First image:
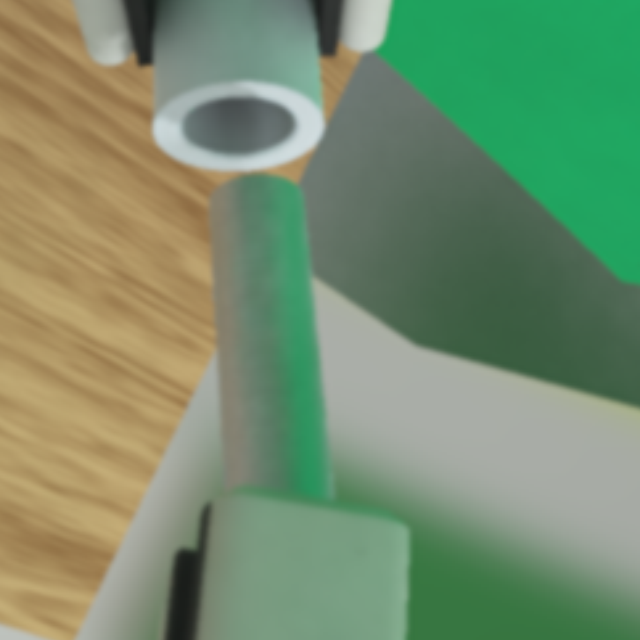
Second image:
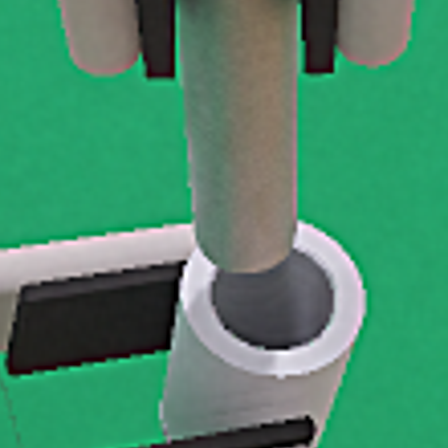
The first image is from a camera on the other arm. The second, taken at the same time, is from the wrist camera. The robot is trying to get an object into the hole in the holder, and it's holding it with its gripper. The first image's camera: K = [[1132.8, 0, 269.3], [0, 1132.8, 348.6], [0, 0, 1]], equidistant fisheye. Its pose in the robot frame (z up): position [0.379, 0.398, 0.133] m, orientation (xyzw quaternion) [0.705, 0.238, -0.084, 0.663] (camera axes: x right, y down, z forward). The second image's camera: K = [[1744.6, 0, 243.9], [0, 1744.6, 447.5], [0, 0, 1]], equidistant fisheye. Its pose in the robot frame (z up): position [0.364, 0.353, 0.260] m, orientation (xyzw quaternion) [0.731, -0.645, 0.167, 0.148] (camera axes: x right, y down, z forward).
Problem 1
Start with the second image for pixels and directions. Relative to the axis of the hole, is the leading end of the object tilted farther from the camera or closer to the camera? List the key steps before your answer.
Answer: Leading end at x=245, y=229
30 mm back along its center line: x=238, y=40
If it were straight, that would be at x=287, y=38
The difference has a component of 10.6 px closer to the camera
At about 9.19 px/mm, that's 10.6 / 9.19 = 1.2 mm
Its tail end leans asin(1.2 / 30) = 2° that way, so its leading end points farther from the camera
=> farther
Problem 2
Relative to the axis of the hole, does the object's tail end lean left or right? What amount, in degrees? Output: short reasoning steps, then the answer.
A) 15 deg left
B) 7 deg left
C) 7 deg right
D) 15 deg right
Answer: Leading end at x=245, y=229
30 mm back along its center line: x=238, y=40
If it were straight, that would be at x=287, y=38
The difference has a component of 46.9 px left
At about 12.0 px/mm, that's 46.9 / 12.0 = 3.9 mm
Its tail end leans asin(3.9 / 30) = 7° that way, so its leading end points right
=> B
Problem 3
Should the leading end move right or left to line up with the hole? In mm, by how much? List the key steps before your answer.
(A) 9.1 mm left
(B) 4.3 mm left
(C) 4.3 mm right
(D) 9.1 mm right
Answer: Leading end at x=245, y=229, hole at x=273, y=293
Gap along the axis ≈ 11.4 mm
Pushed straight in, it lands at x=232, y=288
Its miss has a component of 41.3 px left
Scale that way ≈ 9.66 px/mm
Offset = 41.3 / 9.66 = 4.3 mm
=> C
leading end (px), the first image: x=256, y=201
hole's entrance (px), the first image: x=238, y=129
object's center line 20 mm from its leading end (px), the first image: x=269, y=372
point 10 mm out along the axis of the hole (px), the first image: x=241, y=207
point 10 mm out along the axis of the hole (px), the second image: x=286, y=242
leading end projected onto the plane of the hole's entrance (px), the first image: x=252, y=109
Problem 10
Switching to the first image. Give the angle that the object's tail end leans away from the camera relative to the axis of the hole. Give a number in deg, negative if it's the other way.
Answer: -8
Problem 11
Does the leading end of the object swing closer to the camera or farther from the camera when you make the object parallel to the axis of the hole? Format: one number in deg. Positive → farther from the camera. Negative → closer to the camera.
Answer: -8
